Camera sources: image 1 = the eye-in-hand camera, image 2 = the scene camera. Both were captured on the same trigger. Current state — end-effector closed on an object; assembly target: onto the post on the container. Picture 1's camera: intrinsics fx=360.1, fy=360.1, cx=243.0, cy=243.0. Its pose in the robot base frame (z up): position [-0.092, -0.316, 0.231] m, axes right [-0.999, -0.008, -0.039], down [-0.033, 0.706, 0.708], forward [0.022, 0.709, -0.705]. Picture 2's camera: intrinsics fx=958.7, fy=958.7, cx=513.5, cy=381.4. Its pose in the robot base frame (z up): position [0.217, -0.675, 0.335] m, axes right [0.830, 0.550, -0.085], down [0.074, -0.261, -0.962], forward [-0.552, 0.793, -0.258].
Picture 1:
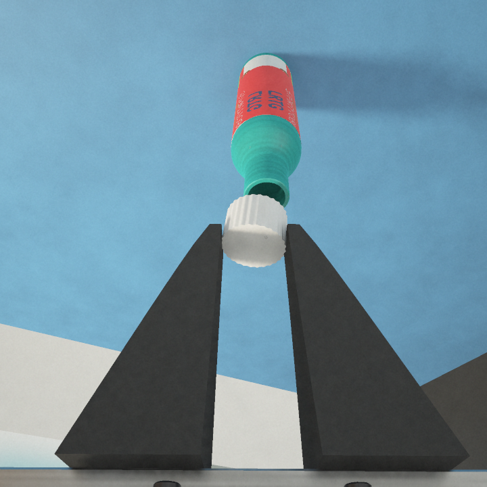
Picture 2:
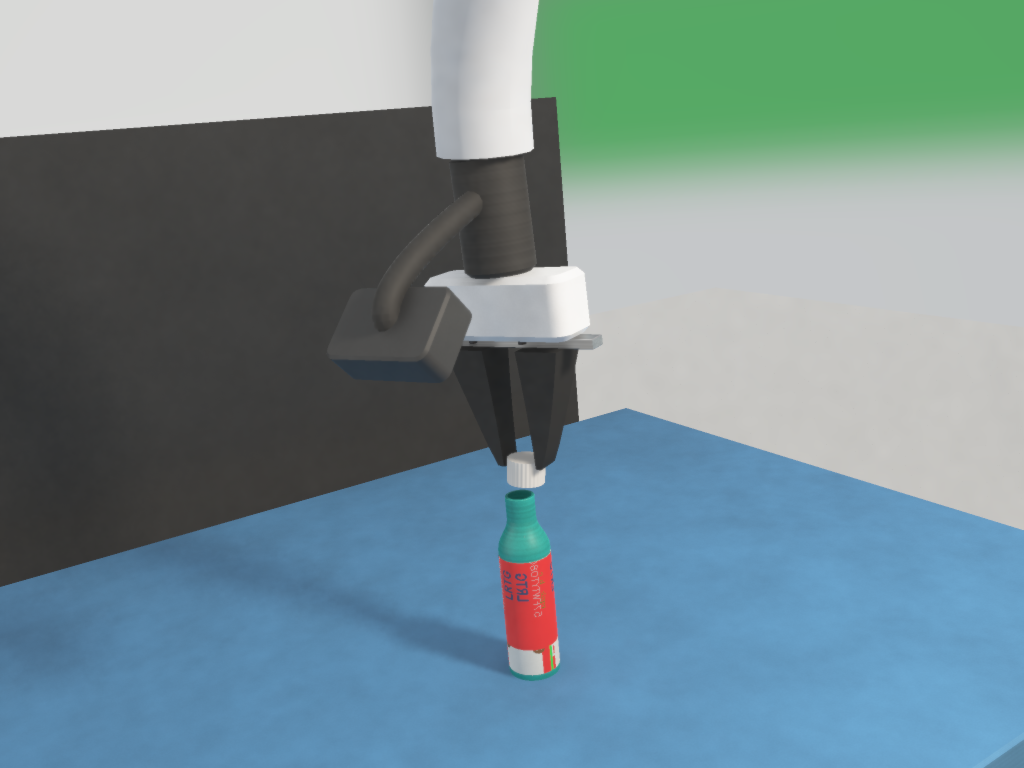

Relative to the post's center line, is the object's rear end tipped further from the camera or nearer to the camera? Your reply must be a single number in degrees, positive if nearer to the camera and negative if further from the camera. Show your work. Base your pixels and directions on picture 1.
Leading end at [256, 217]
10 mm back along its center line: [254, 236]
If it were straight, that would be at [256, 235]
The difference has a component of 1.1 px further from the camera
At about 1.98 px/mm, that's 1.1 / 1.98 = 0.6 mm
Its rear end leans asin(0.6 / 10) = 3° that way, so its leading end points nearer to the camera
Answer: -3
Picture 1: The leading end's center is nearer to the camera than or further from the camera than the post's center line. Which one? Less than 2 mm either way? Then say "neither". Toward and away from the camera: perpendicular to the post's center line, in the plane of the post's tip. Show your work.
Picture 1: leading end at [256, 217], post at [266, 197]
Picture 2: leading end at [526, 481], post at [519, 494]
Let g be the gap along the axis, d the offset away from picture 1's camera, and s the offset to the right in picture 1
s ≈ -3.7 mm
In picture 1 it looks 7.3 mm out along the axis: 0.61 g + 0.79 d + 0.02 s = 7.3
In picture 2 it looks 7.8 mm out along the axis: 0.93 g + 0.31 d + 0.2 s = 7.8
Solving: g = 8.2 mm, d = 3.0 mm
Answer: Further
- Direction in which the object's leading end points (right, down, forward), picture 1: [0.11, -0.74, 0.66]
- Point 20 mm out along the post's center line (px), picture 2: [516, 464]
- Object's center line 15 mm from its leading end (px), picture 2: [526, 457]
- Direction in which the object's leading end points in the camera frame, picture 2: [-0.01, 0.97, 0.25]
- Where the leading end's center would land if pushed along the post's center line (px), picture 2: [527, 493]
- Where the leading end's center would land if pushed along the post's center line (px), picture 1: [257, 203]
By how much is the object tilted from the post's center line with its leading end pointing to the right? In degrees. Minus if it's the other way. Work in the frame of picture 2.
-5
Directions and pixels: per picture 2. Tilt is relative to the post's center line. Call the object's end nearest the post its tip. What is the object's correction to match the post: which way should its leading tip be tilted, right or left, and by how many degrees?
Right, 5 degrees
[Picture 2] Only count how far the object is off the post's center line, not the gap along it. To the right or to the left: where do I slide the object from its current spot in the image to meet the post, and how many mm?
To the left, 4.7 mm
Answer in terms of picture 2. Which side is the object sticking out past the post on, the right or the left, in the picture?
right
